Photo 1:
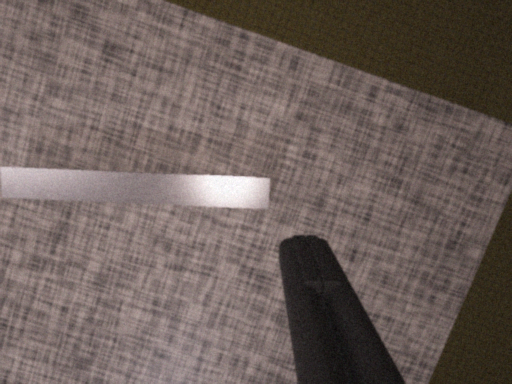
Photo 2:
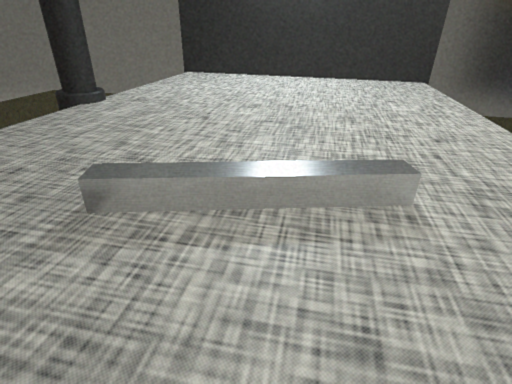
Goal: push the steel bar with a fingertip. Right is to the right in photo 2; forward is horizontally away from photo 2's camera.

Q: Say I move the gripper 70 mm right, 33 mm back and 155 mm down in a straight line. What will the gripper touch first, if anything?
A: The steel bar
